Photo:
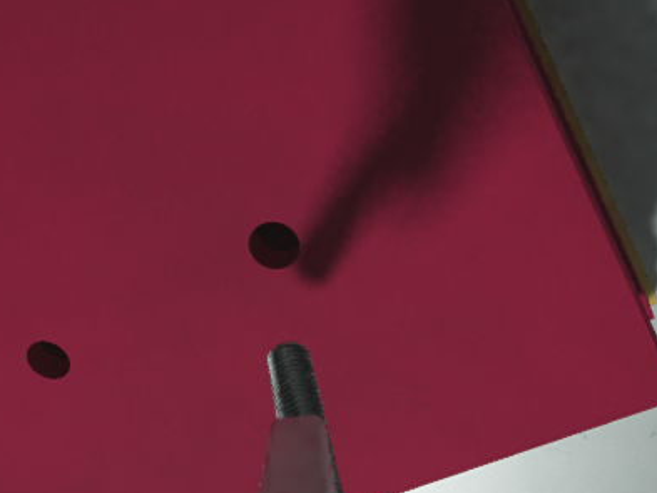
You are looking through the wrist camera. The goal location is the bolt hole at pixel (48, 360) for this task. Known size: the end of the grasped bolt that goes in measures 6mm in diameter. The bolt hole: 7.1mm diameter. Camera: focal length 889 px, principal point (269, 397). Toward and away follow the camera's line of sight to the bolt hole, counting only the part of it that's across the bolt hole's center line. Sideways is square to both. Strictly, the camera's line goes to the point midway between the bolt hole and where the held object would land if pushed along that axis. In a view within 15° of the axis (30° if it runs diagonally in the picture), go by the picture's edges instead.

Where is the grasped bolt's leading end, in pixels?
(288, 358)
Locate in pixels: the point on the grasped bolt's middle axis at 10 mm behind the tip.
(298, 404)
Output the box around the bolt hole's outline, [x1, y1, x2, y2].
[26, 341, 70, 379]
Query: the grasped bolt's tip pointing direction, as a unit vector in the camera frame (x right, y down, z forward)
[-0.10, -0.62, 0.78]
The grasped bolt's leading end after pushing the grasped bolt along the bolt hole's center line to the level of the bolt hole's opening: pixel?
(299, 319)
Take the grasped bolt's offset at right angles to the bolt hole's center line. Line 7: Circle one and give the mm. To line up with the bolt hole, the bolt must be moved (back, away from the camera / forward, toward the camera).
Back, away from the camera, 27 mm
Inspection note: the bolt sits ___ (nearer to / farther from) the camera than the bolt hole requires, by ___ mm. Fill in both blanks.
Nearer to, 27 mm
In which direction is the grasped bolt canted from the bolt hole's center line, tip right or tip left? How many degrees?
15 deg left
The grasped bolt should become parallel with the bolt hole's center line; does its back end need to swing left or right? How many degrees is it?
15 deg left
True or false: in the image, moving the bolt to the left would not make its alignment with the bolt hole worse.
True
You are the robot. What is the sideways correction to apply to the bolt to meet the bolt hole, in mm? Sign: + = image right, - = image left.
-31 mm
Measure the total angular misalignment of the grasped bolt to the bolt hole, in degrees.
15
